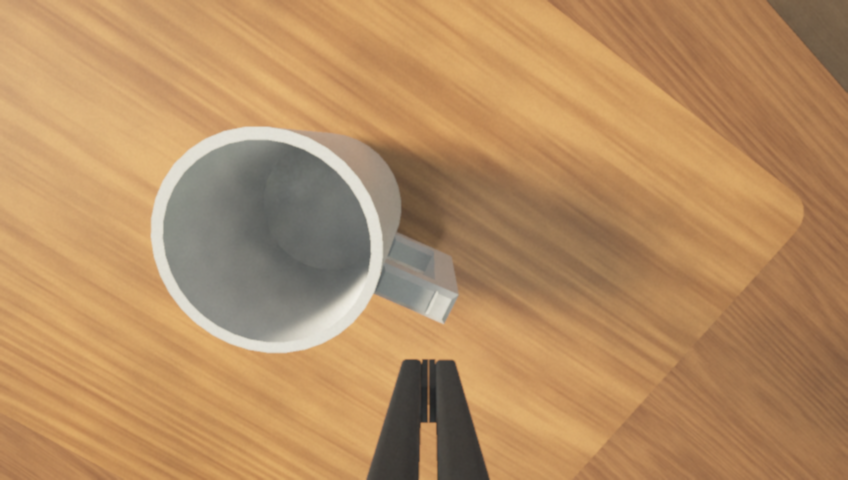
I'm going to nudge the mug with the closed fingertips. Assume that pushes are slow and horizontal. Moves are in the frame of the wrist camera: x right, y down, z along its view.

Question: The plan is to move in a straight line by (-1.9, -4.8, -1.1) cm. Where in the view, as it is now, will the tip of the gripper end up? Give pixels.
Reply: (369, 238)

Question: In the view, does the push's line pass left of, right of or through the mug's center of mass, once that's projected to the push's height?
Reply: Right of it

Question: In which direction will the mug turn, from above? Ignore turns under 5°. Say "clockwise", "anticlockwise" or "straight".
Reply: anticlockwise
